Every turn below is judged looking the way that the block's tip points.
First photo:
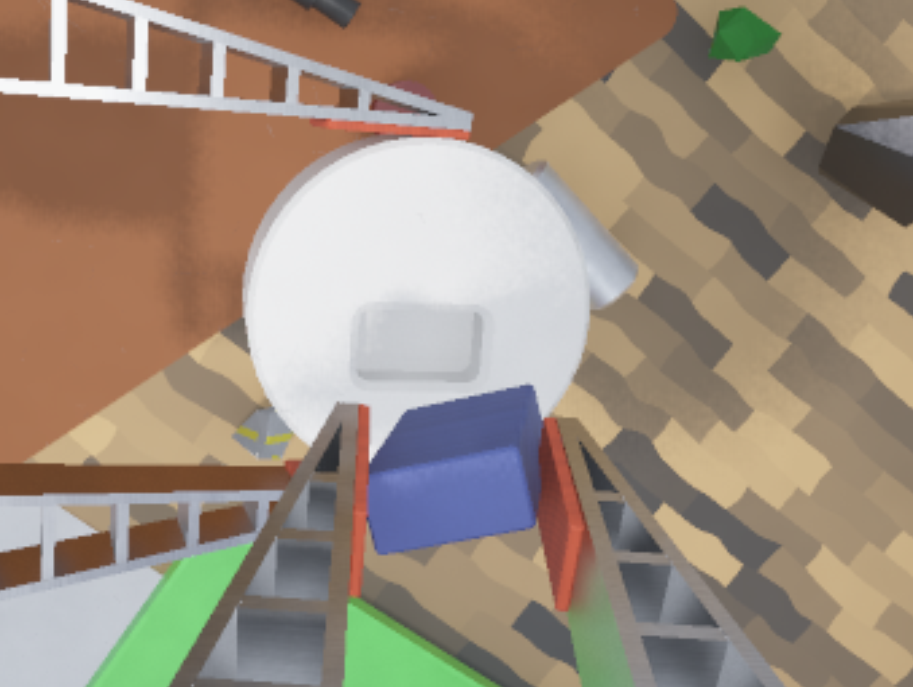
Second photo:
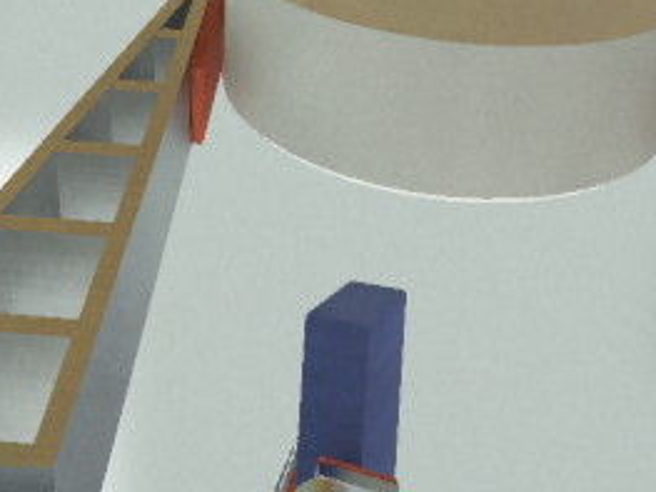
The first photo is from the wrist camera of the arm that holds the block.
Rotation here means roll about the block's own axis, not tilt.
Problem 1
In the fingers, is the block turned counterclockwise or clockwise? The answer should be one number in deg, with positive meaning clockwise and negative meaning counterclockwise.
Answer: -19

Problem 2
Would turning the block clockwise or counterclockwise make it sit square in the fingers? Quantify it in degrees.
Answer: Clockwise, 19°
